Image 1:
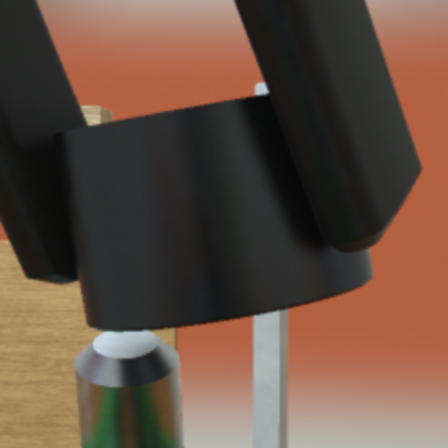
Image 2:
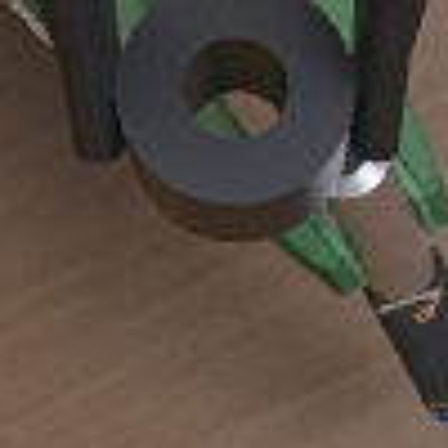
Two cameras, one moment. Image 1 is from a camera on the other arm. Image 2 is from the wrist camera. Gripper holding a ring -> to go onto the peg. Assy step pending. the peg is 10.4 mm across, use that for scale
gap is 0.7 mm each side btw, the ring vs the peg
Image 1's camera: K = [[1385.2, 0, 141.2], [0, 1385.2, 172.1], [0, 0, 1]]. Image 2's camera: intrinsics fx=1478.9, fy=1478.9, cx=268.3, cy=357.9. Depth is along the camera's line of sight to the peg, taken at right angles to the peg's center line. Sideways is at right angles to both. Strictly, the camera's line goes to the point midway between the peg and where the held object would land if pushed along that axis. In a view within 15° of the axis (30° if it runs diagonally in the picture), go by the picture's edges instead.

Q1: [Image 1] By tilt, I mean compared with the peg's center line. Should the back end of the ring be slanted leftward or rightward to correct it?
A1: It should be slanted rightward.
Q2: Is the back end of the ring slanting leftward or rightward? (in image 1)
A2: It slants leftward.
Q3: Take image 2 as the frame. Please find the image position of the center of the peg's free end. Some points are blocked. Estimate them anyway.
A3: (345, 153)
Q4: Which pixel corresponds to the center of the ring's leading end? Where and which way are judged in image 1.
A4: (229, 300)
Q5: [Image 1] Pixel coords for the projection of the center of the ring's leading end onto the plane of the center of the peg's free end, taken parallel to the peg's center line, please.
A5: (232, 368)
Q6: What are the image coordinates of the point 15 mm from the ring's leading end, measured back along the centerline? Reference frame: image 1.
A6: (201, 140)
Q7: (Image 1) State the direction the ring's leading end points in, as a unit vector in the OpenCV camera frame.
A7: [0.18, 0.98, 0.02]
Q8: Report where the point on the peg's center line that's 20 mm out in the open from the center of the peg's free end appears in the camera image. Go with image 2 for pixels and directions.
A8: (304, 67)
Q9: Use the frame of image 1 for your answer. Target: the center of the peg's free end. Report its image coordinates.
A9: (125, 342)
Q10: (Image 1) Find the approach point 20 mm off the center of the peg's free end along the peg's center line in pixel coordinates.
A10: (112, 152)
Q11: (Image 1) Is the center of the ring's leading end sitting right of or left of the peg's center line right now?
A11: right
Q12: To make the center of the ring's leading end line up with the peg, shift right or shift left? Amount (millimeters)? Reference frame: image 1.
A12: left, 10.1 mm
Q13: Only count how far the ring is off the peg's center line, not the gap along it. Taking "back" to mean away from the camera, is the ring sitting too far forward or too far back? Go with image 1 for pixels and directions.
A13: too far forward
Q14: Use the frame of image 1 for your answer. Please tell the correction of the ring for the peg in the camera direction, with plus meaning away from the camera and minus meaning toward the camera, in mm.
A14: +6.3 mm
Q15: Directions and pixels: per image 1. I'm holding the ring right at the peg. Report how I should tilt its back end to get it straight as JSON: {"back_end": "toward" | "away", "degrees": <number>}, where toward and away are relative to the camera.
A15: {"back_end": "toward", "degrees": 20}
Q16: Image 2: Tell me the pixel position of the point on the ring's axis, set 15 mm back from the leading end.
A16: (235, 96)
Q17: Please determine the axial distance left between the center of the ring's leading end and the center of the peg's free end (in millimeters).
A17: 7.1 mm
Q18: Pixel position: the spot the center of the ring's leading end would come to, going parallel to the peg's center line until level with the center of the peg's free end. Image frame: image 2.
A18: (254, 165)
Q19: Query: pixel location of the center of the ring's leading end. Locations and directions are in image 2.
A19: (237, 138)
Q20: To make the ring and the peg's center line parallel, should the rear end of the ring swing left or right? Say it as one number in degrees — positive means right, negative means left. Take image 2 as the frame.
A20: -9
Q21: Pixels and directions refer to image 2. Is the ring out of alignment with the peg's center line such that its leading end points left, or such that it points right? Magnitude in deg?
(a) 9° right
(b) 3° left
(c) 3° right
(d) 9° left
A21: d
